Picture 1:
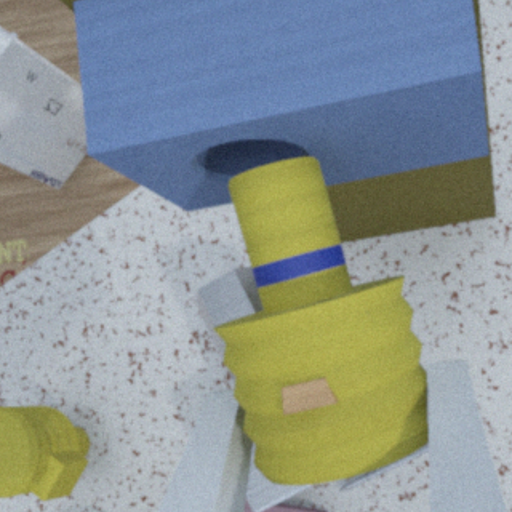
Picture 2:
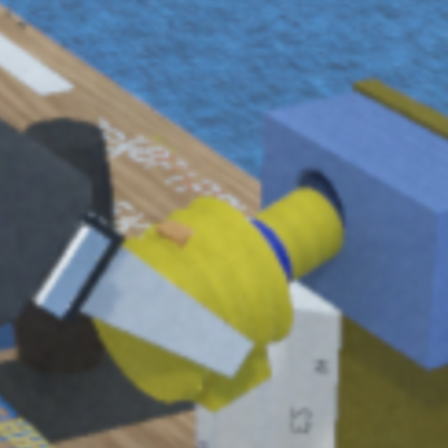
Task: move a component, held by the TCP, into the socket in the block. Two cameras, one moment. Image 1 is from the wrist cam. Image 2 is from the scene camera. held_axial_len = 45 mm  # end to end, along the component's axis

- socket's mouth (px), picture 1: (251, 162)
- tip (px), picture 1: (272, 170)
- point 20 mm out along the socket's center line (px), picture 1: (265, 291)
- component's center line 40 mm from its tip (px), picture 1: (342, 420)
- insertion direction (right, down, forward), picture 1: [-0.11, -0.99, 0.07]
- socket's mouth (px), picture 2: (317, 213)
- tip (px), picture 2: (319, 220)
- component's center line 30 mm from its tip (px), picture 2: (198, 294)
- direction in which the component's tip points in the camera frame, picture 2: [0.80, -0.41, 0.44]
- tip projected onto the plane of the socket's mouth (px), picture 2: (327, 218)
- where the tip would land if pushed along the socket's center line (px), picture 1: (271, 157)

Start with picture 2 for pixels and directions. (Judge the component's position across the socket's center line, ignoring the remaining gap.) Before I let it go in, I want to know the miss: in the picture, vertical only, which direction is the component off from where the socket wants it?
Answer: Down

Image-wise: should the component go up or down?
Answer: Up

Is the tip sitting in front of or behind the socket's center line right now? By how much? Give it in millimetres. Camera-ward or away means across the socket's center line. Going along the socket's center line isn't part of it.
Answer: in front, 3.0 mm

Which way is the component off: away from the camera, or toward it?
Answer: toward

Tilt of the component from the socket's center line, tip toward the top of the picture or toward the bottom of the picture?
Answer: up

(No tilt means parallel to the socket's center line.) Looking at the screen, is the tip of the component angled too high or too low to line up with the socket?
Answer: Too high
